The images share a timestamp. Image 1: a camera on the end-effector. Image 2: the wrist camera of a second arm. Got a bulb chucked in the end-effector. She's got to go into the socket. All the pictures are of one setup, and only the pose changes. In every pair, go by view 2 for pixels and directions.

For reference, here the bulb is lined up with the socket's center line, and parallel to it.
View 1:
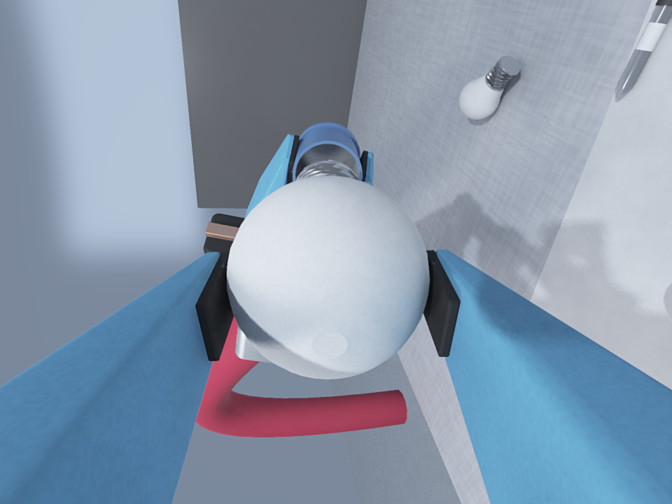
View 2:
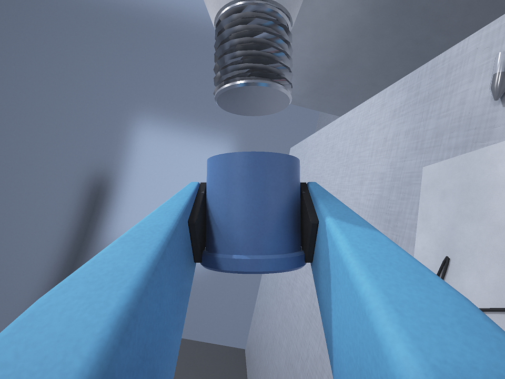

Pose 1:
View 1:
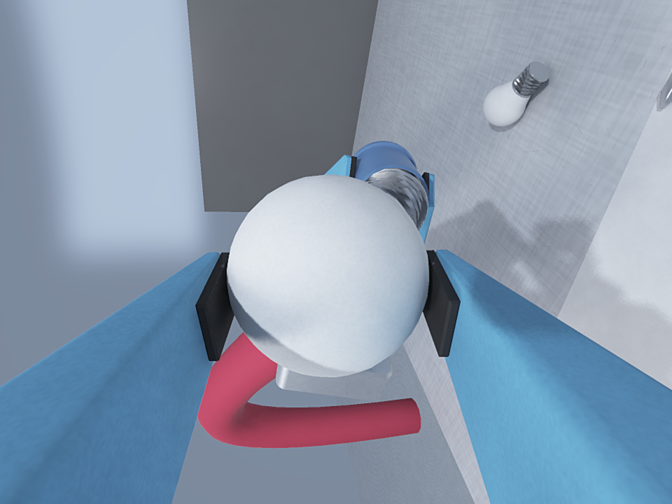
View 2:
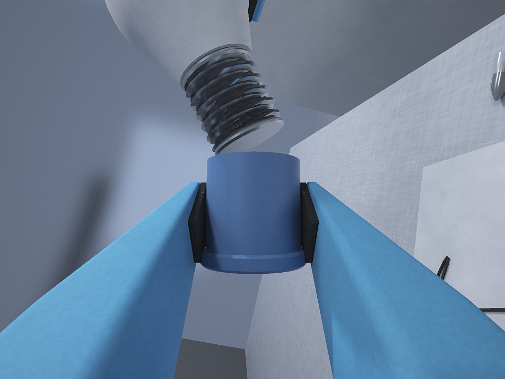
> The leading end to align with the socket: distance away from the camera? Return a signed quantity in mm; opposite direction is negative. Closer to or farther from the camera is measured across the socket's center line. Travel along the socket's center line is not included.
-2.5
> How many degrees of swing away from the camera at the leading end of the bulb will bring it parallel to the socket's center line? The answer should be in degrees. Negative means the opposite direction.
-3
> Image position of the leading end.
(250, 141)

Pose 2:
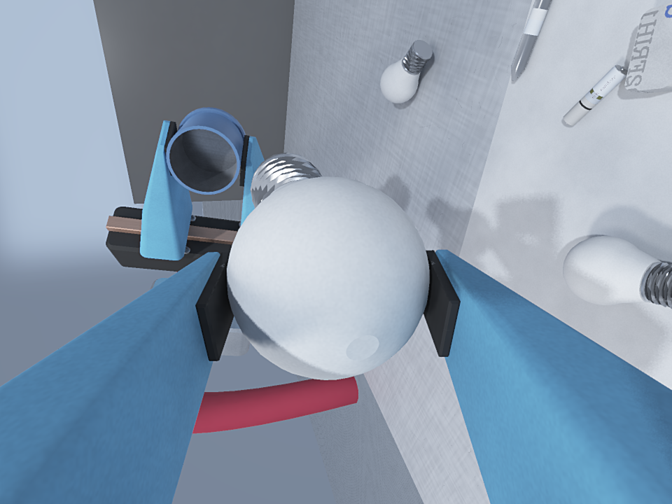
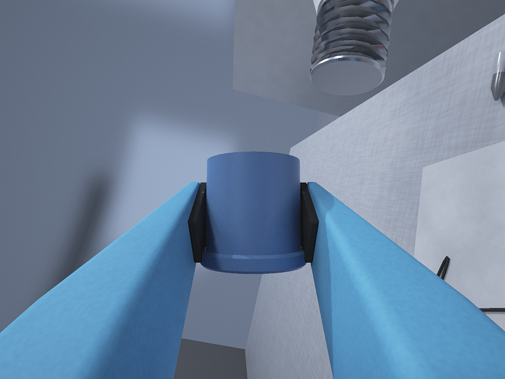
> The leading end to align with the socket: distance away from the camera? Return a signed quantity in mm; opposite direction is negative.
-12.1
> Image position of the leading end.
(345, 80)

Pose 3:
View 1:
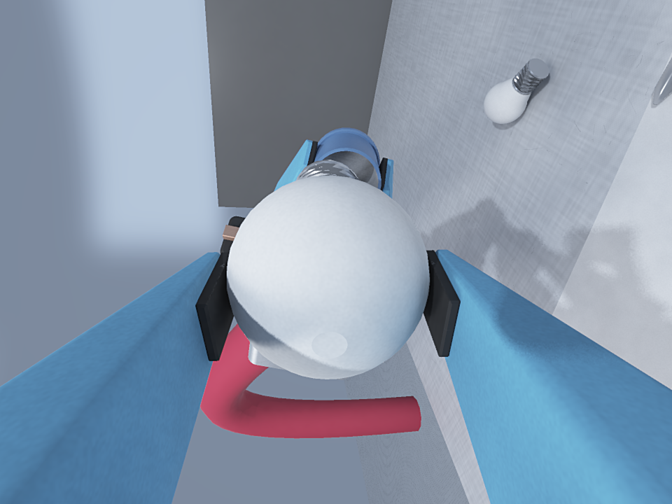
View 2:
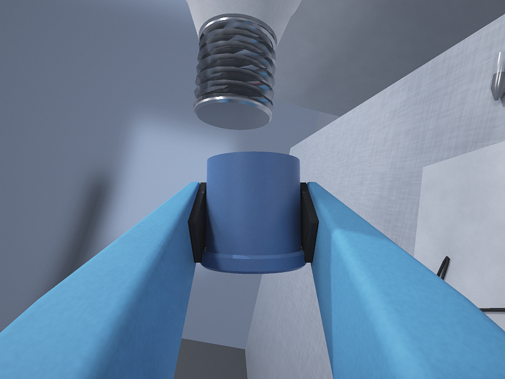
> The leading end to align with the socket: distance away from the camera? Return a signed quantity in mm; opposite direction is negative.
-0.3
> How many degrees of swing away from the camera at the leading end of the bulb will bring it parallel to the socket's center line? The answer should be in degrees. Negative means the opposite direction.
1
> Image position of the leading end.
(233, 117)

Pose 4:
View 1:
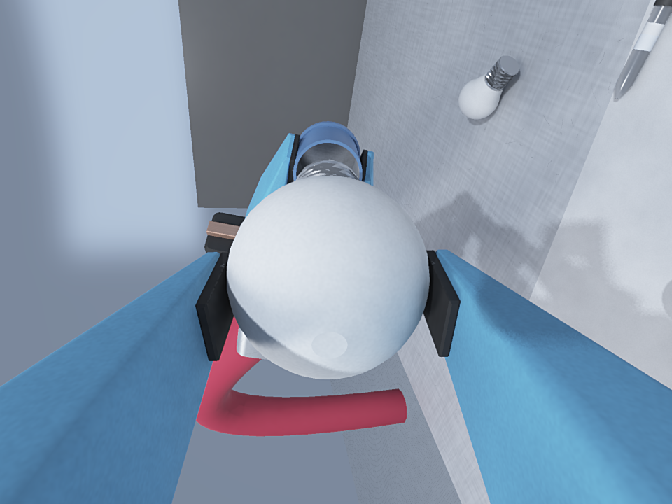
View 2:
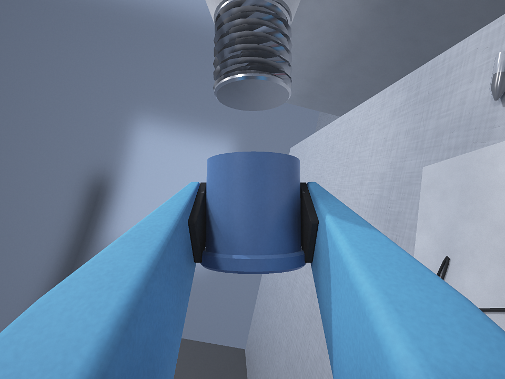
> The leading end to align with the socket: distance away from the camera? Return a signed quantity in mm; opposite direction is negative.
-0.1
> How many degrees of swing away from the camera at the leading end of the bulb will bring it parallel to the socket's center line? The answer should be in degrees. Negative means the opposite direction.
0
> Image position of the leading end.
(252, 97)

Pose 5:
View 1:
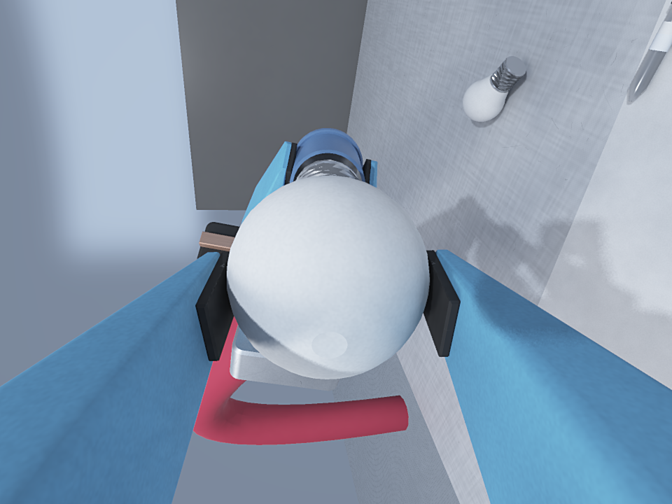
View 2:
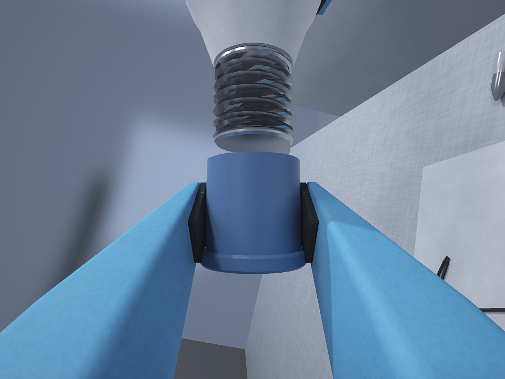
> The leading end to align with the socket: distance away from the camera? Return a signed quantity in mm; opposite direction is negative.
0.0
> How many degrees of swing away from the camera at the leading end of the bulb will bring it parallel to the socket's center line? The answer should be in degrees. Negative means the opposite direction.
0
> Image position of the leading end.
(253, 145)
